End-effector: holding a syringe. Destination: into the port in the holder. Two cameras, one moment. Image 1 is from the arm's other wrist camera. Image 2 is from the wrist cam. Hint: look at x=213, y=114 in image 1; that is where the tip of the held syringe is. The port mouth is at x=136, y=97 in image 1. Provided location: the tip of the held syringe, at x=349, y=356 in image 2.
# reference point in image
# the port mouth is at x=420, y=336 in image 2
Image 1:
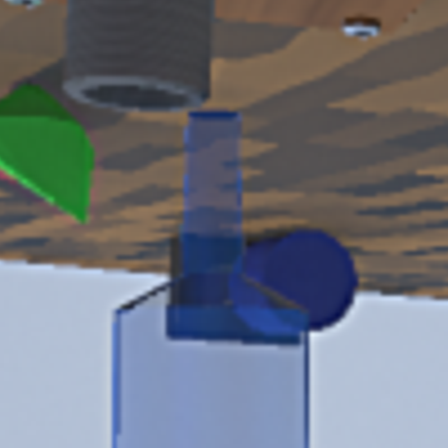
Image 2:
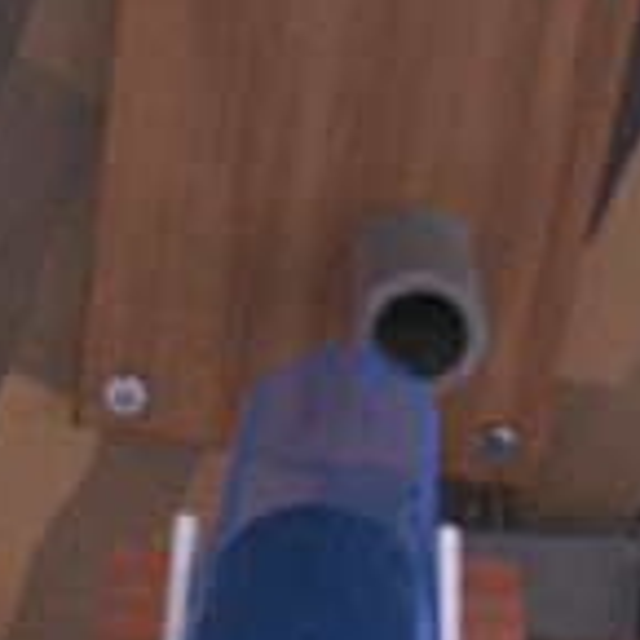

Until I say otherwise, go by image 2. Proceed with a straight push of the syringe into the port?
Not yet. Tilt the syringe's tail end 3 degrees right, pivoting on its leading end. Move the syringe 7 mm right. Then guide it straight in.
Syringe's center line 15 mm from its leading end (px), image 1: x=212, y=297
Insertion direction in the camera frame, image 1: [0.05, -1.00, 0.02]
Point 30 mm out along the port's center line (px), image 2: x=433, y=490
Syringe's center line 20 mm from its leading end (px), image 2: x=335, y=453
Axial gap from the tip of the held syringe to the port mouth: 1 mm
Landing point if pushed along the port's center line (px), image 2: x=349, y=350
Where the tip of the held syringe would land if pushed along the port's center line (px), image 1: x=214, y=98
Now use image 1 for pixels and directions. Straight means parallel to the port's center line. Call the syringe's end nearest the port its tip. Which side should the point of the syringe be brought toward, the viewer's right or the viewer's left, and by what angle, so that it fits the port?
The viewer's right, 3°
